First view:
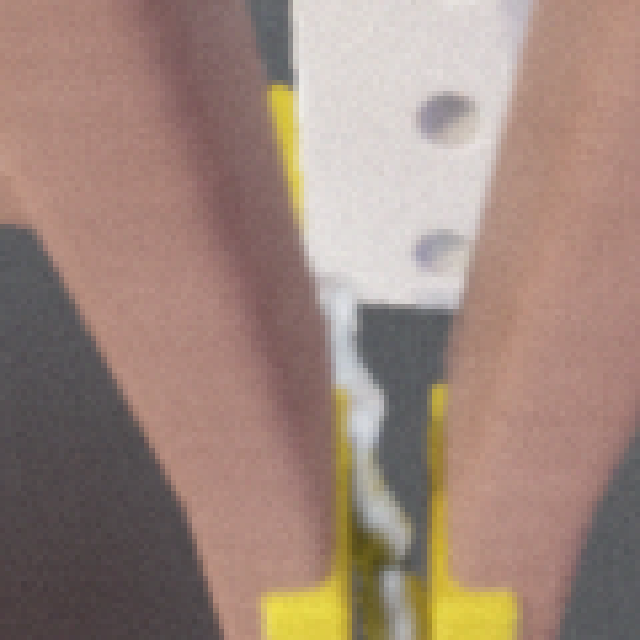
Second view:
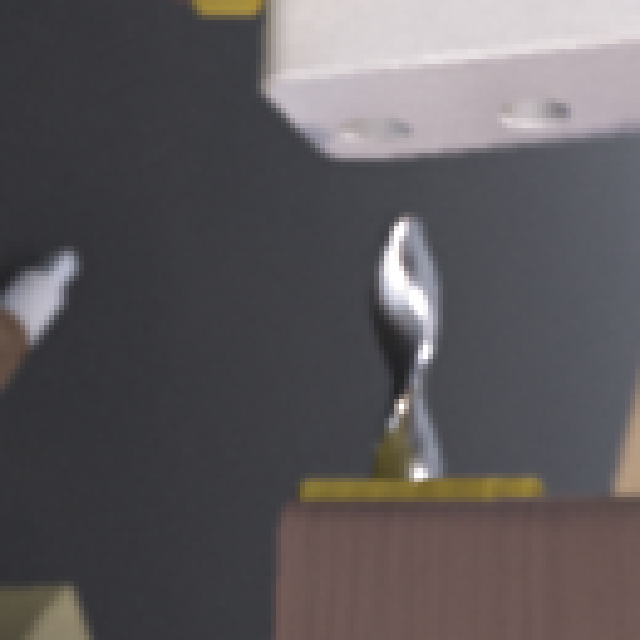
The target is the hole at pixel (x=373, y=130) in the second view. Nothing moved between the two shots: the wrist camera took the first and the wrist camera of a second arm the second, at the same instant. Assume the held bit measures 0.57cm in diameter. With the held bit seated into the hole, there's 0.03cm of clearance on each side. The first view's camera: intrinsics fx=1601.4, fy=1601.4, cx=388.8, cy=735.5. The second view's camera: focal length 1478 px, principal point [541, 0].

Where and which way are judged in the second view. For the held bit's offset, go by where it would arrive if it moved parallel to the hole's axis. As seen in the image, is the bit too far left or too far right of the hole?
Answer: Too far right
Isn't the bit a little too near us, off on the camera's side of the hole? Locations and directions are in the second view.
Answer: Yes
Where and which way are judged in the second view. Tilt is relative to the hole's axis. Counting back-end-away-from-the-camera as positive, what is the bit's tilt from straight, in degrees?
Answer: 17 degrees
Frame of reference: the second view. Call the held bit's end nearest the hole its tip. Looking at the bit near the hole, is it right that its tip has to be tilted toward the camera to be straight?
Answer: No
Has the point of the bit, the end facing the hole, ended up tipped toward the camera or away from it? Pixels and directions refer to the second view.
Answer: Toward the camera
